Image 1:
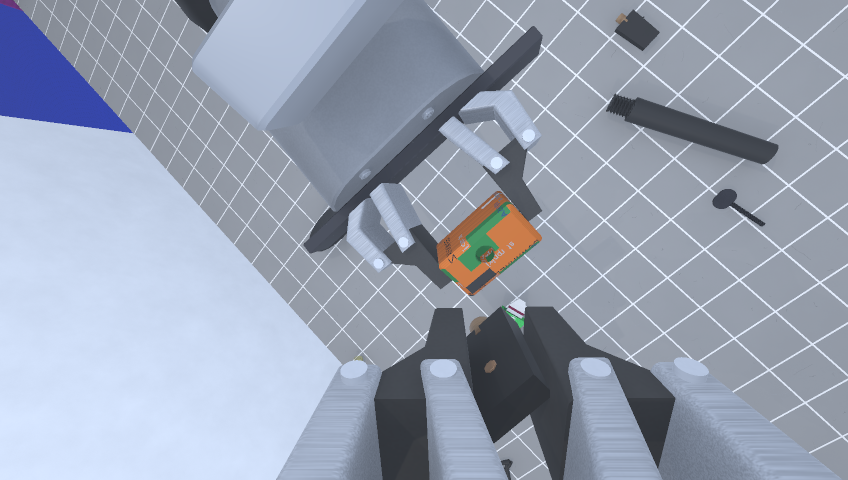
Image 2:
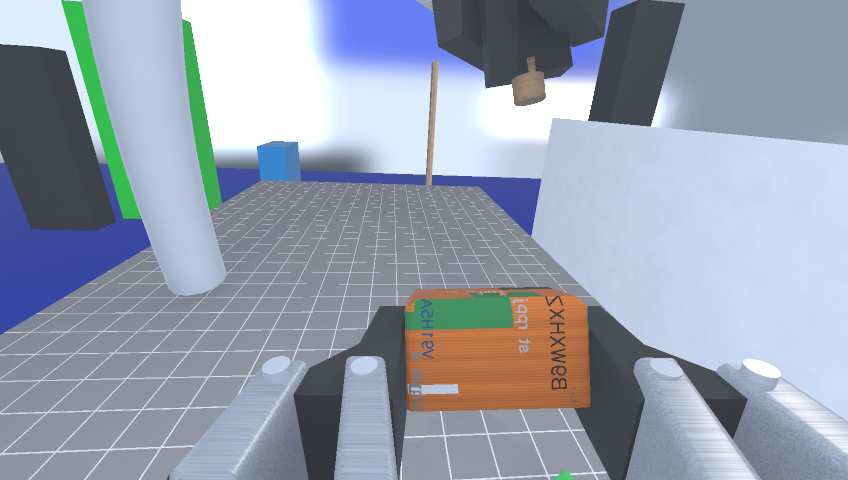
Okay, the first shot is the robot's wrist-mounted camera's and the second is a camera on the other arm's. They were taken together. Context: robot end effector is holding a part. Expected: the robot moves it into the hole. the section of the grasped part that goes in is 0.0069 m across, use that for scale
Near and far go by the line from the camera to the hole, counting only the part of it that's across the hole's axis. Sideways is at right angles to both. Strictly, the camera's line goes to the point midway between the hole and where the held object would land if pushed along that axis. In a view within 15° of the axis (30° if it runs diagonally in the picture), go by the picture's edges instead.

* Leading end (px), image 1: (481,327)
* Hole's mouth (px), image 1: (485,254)
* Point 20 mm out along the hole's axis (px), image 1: (496,279)
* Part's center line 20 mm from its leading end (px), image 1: (496,366)
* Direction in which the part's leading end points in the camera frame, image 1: [-0.01, -0.20, 0.98]
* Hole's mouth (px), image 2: (494,293)
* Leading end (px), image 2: (530,102)
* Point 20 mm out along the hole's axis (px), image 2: (492,208)
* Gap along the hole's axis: 43 mm
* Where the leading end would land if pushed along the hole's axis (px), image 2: (535,294)
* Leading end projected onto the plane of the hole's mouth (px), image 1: (463,260)
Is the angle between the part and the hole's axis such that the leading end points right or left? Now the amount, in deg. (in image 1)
4° left
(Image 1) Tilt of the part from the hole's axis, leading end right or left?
Left
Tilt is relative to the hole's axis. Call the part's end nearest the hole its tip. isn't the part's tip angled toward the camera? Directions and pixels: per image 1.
no
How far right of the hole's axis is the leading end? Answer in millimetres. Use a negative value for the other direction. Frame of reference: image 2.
9
